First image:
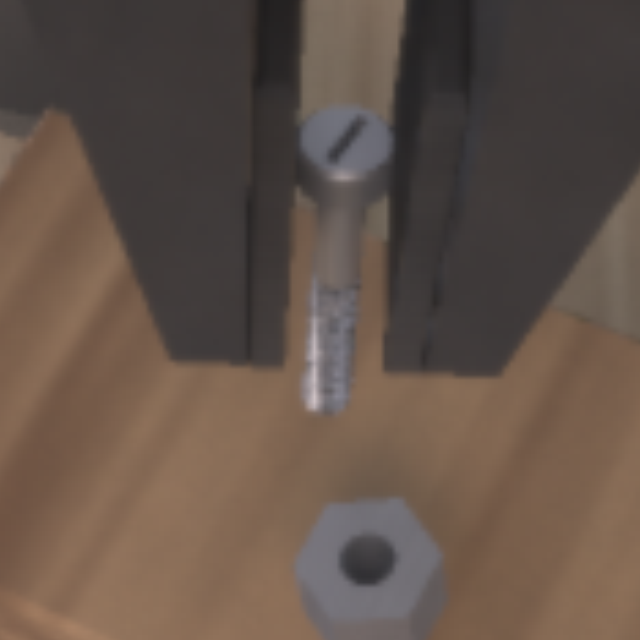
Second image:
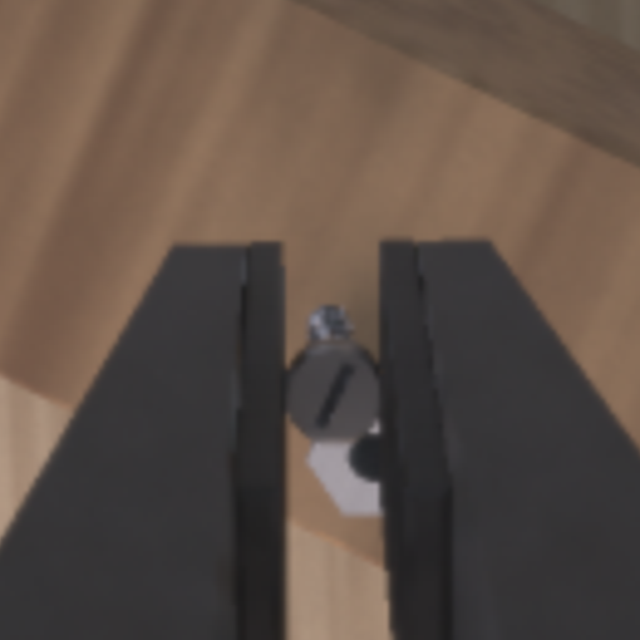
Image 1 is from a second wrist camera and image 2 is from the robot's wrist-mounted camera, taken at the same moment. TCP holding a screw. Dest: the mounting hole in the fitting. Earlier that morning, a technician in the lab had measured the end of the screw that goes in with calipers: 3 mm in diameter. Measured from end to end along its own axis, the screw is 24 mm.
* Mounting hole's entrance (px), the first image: (367, 559)
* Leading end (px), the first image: (326, 396)
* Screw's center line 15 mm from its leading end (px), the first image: (338, 242)
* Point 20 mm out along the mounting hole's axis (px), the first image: (339, 405)
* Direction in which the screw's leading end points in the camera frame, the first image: [-0.05, 0.61, 0.79]
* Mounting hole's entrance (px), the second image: (373, 457)
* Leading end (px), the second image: (329, 326)
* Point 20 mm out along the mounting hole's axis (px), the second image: (340, 580)
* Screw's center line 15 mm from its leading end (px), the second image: (332, 367)
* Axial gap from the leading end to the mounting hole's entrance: 2.7 mm
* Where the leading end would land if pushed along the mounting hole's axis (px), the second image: (333, 314)
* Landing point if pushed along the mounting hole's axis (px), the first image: (330, 417)
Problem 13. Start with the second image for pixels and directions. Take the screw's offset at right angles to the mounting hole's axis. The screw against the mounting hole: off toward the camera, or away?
toward the camera
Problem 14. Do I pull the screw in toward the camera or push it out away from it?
Push it out away from the camera, 8.8 mm.
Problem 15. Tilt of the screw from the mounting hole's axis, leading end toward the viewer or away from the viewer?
Away
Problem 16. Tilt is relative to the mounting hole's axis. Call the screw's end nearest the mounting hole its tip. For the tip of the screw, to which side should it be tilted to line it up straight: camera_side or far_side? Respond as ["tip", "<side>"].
["tip", "camera_side"]
